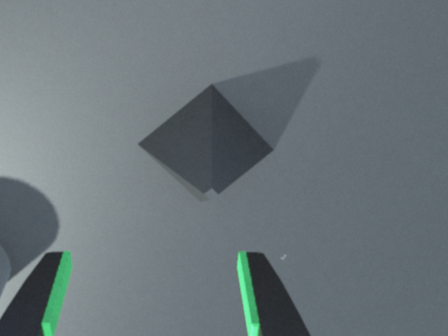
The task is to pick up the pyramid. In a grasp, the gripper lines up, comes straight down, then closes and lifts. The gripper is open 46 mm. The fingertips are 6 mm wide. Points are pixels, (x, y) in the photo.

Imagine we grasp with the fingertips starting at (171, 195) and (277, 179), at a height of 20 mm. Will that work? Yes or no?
No
